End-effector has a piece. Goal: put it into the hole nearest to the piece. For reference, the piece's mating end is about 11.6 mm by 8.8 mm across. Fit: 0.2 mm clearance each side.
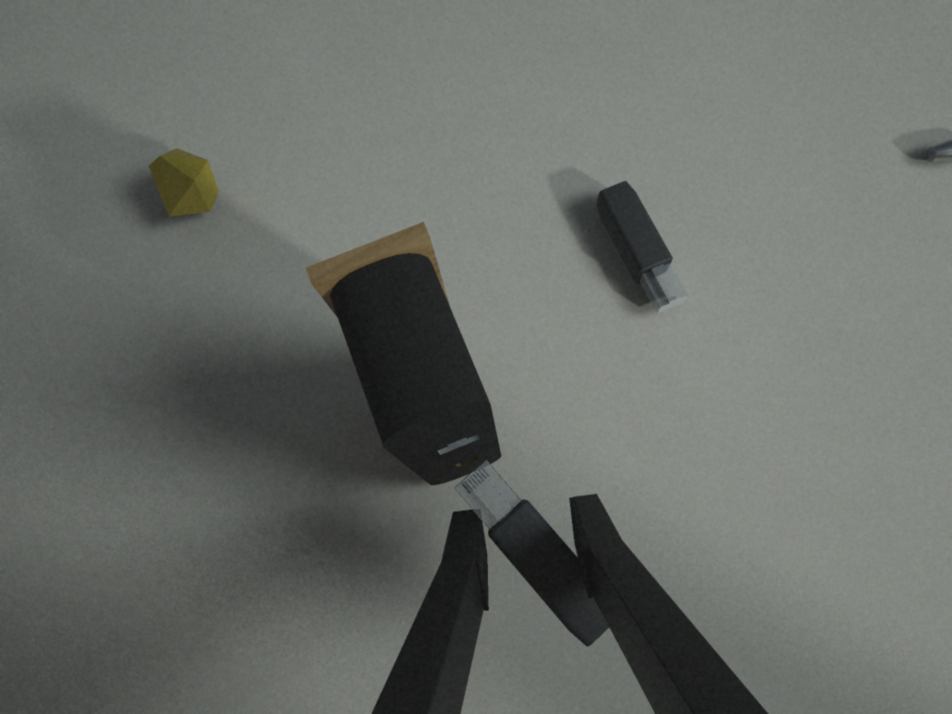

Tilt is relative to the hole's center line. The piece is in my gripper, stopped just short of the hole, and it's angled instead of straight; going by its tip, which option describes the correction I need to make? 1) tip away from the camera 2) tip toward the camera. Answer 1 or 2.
1
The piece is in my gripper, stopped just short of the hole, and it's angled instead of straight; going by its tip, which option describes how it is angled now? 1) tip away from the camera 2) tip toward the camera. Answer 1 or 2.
2
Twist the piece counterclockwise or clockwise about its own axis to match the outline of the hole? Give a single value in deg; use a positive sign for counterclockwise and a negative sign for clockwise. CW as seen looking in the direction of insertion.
0
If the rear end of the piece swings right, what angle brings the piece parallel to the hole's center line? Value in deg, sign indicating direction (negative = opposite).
-19
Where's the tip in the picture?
(470, 473)
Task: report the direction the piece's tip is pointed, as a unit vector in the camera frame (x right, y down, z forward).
[-0.66, -0.74, 0.15]
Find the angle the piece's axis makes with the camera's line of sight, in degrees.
89°
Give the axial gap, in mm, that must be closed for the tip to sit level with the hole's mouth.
8.7 mm
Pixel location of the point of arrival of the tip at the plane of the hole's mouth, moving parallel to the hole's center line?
(458, 444)
